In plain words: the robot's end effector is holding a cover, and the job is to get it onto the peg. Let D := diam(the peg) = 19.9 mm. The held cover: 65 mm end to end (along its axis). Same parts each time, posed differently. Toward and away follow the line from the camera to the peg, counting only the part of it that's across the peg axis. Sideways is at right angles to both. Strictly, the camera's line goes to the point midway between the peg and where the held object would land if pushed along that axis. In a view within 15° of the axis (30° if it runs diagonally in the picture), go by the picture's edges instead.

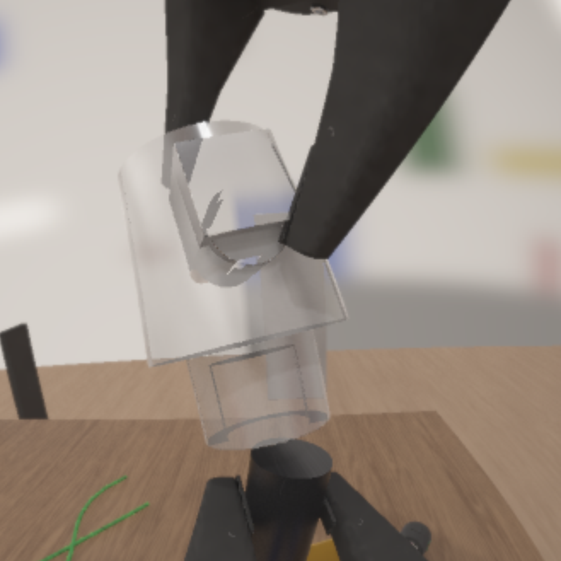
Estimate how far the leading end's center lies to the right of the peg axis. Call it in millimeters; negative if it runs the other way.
-7
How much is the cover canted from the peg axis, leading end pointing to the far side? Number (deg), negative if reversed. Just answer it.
-8
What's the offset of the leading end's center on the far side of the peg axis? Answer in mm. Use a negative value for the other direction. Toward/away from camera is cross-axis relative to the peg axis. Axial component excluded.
2
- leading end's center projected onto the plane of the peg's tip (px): (265, 449)

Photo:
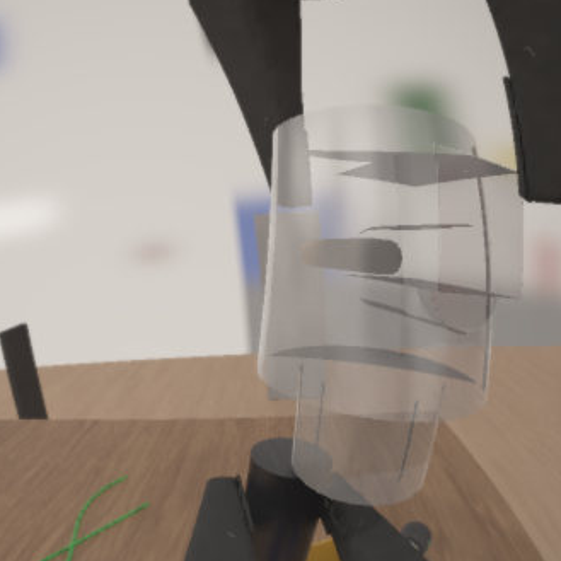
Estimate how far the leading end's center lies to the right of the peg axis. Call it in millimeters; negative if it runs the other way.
15
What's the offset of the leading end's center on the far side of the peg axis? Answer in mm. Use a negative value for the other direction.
-5
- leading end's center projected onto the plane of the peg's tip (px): (354, 479)

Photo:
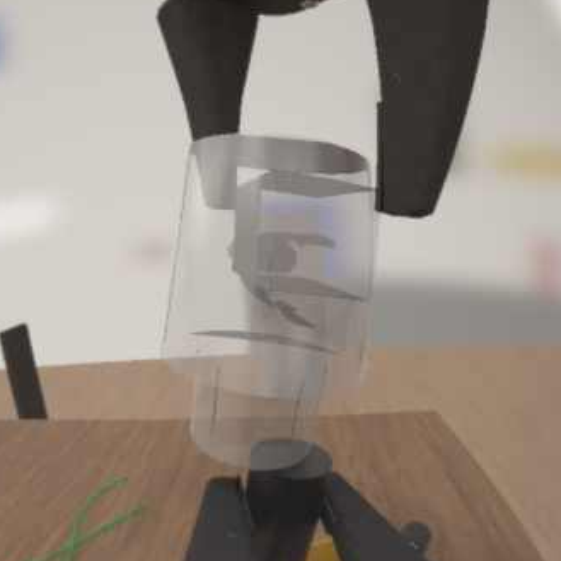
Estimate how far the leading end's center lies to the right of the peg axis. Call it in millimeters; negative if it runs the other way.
-11
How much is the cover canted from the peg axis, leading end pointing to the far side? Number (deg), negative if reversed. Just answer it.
3
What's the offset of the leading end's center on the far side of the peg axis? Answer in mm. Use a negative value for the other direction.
5
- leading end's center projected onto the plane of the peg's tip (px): (250, 440)

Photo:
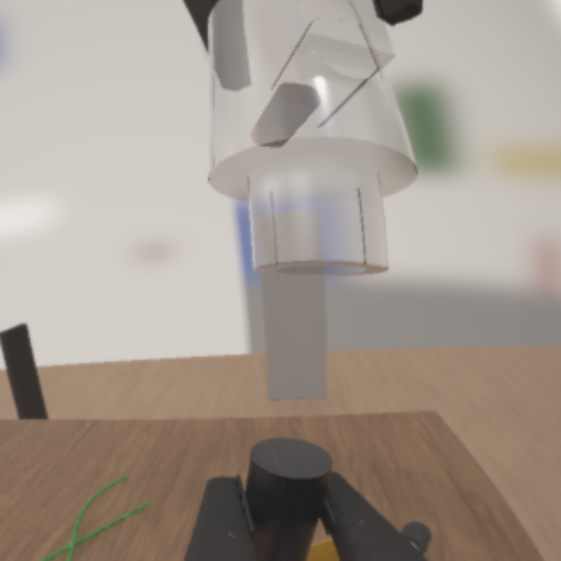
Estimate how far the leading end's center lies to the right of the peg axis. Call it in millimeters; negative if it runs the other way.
2
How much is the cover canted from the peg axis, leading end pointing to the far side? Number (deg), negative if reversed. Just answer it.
-7
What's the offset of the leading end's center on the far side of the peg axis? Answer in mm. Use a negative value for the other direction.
5
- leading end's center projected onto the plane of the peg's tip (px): (300, 448)

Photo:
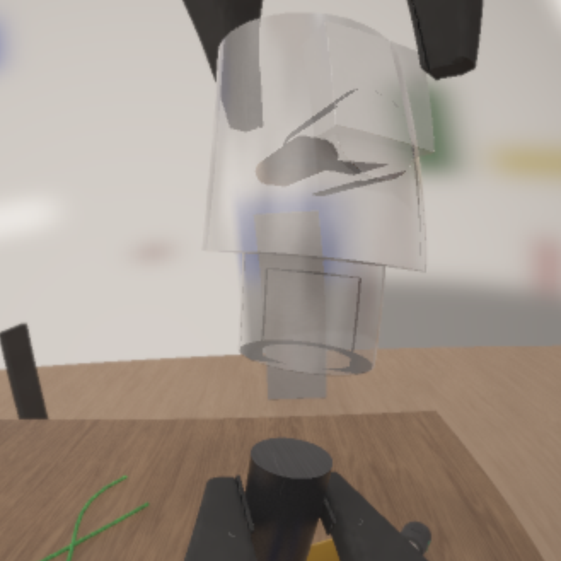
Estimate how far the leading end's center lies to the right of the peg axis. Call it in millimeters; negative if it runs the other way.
0
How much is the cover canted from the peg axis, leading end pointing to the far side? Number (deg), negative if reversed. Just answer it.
0
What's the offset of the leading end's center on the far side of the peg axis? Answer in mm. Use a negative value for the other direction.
0
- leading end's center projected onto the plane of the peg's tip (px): (292, 456)

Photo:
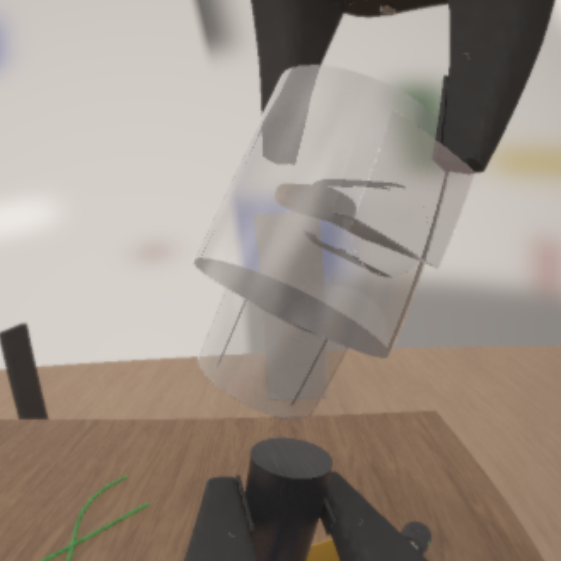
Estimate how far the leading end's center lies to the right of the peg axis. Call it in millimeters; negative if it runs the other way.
-11
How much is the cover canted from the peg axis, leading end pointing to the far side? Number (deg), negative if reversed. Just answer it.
3
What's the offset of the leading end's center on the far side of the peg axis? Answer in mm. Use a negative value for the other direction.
4
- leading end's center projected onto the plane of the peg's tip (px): (250, 442)
